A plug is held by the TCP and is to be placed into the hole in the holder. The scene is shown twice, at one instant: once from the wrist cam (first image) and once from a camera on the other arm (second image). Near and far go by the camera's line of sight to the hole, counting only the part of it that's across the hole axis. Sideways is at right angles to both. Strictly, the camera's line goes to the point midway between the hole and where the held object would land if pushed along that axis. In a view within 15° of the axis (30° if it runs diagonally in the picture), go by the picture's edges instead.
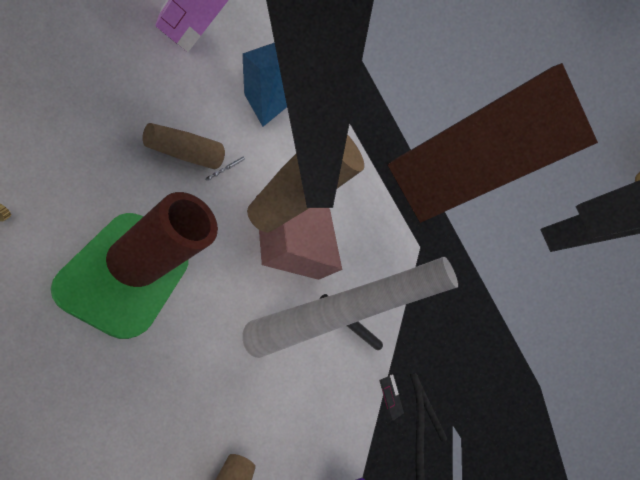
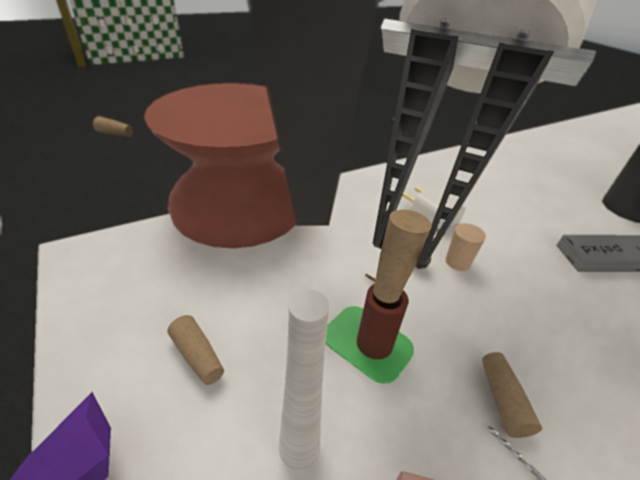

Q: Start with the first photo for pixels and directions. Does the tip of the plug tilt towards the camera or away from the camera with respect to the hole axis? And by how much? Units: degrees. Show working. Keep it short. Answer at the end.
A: Tip at (261, 217)
30 mm back along its center line: (315, 172)
If it were straight, that would be at (321, 179)
The difference has a component of 1.0 px towards the camera
At about 1.29 px/mm, that's 1.0 / 1.29 = 0.8 mm
Its tail end leans asin(0.8 / 30) = 2° that way, so its tip points away from the camera
So: 2 degrees away
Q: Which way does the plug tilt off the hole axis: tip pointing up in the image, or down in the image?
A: down
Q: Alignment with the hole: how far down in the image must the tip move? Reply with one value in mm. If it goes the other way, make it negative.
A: -14.5
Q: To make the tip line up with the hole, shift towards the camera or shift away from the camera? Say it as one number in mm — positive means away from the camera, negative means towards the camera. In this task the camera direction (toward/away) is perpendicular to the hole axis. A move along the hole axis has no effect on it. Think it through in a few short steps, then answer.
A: The first photo: tip at (261, 217), hole at (190, 219)
The second photo: tip at (386, 293), hole at (387, 297)
Let g be the gap along the axis, d the offset away from the first photo's camera, and s the offset downward in the first photo
s ≈ 14.5 mm
In the first photo it looks 20.3 mm out along the axis: 0.67 g + 0.74 d - 0.06 s = 20.3
In the second photo it looks 1.8 mm out along the axis: 0.68 g - 0.44 d - 0.59 s = 1.8
Solving: g = 21.3 mm, d = 9.3 mm
So: -9.3
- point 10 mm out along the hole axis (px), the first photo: (205, 208)
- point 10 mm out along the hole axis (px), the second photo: (390, 285)
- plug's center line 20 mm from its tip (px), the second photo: (396, 262)
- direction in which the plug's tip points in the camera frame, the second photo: [-0.12, 0.80, 0.59]
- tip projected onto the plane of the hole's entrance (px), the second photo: (379, 319)
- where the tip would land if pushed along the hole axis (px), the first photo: (227, 239)
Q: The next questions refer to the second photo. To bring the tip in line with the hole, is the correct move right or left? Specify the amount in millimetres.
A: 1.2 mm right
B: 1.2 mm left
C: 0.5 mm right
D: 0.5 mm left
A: A
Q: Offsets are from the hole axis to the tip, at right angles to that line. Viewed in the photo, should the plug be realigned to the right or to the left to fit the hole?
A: Right
